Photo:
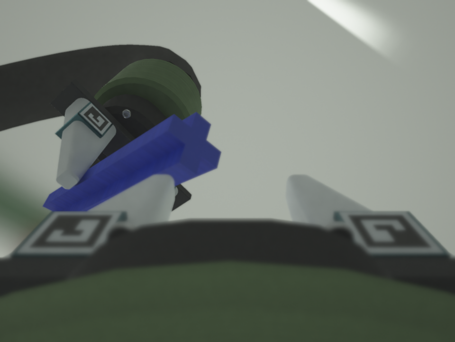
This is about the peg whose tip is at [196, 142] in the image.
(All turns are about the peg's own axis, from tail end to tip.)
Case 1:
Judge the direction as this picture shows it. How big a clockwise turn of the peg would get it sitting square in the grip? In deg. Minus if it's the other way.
13
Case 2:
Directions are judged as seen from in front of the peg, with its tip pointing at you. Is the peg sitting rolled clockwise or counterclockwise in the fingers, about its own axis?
counterclockwise
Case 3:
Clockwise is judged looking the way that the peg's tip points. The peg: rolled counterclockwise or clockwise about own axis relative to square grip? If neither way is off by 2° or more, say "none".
clockwise
